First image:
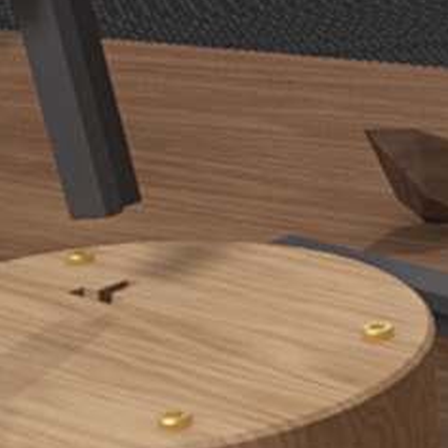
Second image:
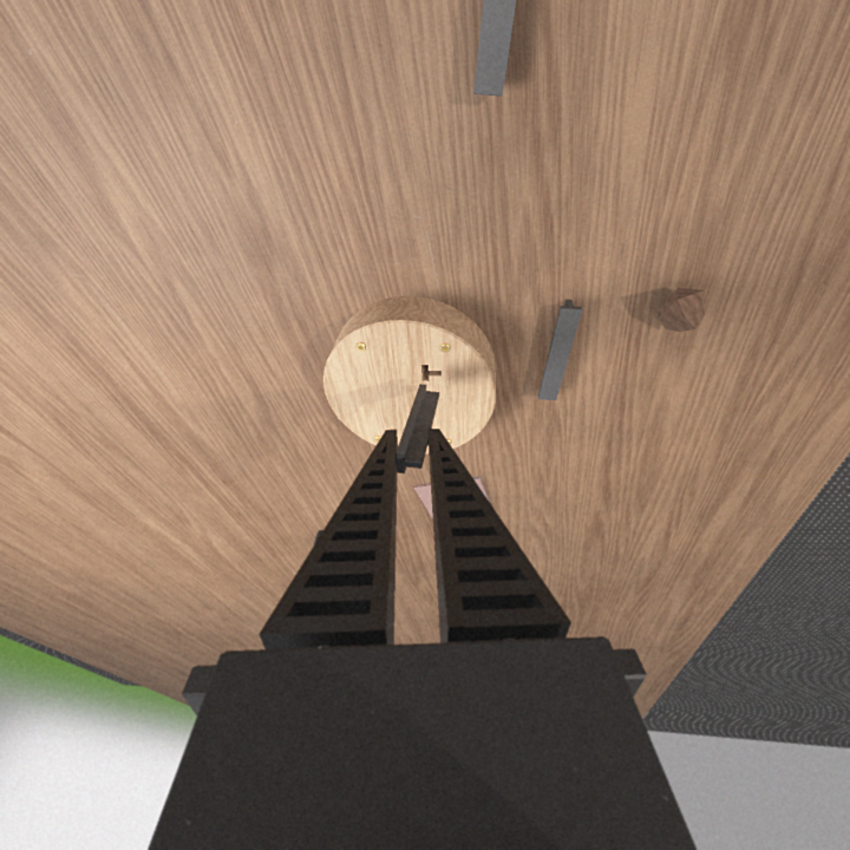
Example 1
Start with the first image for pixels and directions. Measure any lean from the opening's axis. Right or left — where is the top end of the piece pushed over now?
It is pushed over to the left.

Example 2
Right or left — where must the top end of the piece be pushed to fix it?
It must be pushed to the right.

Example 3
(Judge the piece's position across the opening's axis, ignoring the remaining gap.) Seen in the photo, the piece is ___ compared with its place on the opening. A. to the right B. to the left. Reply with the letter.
A

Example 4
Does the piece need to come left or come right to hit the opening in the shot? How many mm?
Left, 1.5 mm

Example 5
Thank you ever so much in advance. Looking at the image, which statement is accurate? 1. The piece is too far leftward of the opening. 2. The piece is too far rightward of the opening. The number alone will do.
2

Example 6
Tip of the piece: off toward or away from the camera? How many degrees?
Toward, 8°

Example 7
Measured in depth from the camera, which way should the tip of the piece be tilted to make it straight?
Away from the camera

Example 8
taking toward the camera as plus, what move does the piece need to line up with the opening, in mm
-1.4 mm

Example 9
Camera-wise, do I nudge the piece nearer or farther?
farther

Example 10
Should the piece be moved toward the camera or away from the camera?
away from the camera
